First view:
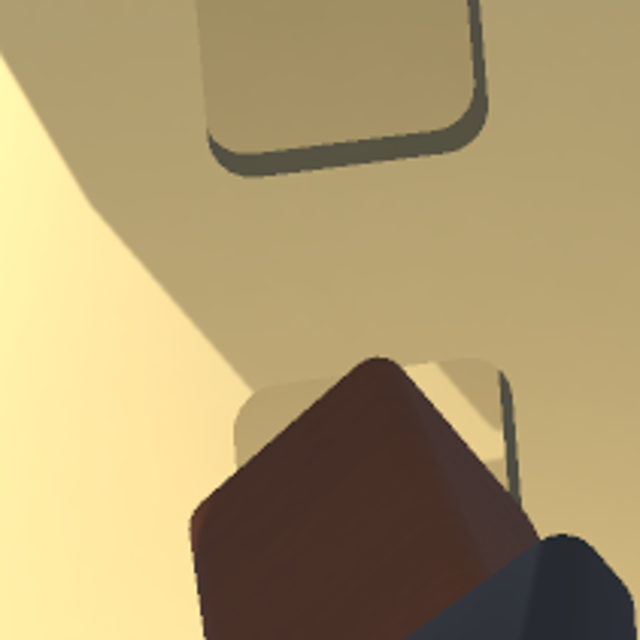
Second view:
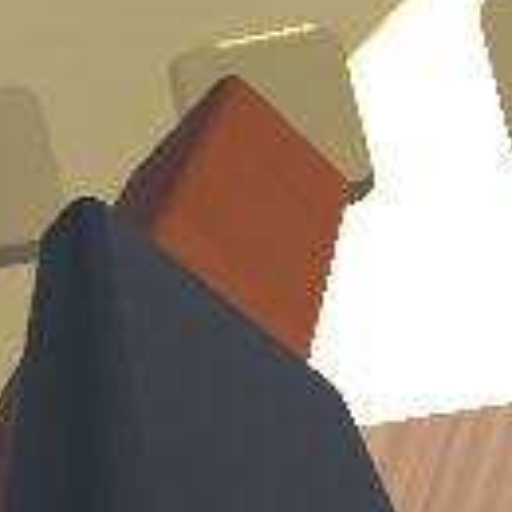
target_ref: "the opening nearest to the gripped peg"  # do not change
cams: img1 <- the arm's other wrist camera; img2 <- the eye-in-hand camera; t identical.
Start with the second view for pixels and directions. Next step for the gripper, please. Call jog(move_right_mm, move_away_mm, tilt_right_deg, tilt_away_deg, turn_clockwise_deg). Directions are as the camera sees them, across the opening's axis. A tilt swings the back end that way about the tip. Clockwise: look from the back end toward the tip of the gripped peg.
jog(0.7, -1.9, 2, 0, 34)
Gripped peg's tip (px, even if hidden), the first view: (360, 524)
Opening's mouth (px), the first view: (382, 509)
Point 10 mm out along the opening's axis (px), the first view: (412, 610)
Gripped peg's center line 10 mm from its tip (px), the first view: (393, 625)
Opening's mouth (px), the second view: (270, 126)
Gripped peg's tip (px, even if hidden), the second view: (239, 182)
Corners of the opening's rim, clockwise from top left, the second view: (161, 54), (337, 19), (382, 199), (205, 231)
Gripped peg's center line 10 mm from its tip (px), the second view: (211, 249)
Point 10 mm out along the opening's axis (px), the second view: (252, 185)
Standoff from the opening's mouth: 5.4 mm
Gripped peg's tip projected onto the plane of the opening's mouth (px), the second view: (250, 151)
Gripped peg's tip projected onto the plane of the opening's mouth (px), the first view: (347, 473)
